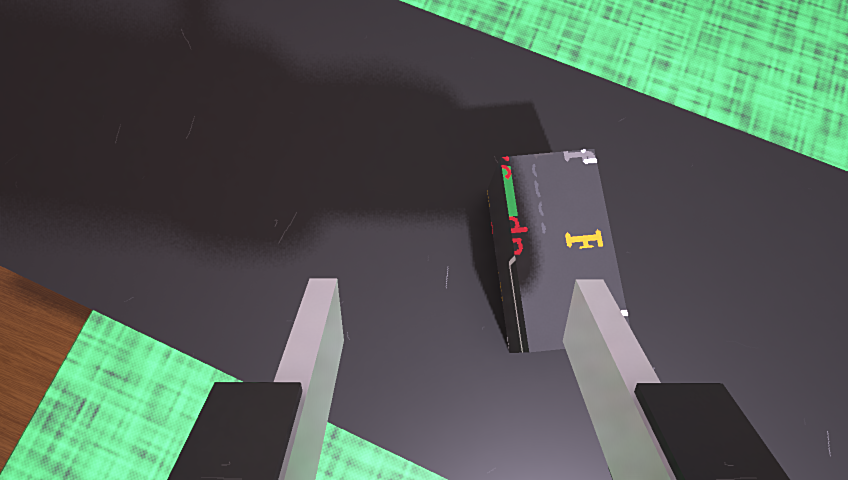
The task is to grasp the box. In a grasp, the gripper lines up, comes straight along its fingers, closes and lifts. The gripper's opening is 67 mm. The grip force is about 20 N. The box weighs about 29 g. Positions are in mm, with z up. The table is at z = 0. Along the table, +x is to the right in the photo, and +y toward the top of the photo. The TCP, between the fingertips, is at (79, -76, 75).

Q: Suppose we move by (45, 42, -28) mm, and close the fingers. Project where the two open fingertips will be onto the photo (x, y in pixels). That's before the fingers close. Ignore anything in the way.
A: (479, 205) and (658, 205)

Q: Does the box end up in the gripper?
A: No

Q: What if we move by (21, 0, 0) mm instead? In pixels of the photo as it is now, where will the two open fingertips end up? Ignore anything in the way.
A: (412, 310) and (639, 310)

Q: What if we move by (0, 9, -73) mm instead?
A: (368, 304) and (517, 304)

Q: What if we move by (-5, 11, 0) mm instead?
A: (326, 272) and (550, 273)

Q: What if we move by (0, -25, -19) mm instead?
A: (347, 394) and (556, 394)

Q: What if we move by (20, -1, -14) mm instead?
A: (409, 318) and (616, 319)

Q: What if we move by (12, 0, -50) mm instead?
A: (390, 321) and (559, 322)

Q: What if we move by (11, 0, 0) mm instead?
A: (379, 310) and (607, 310)

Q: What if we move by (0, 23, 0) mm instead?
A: (344, 235) and (563, 236)
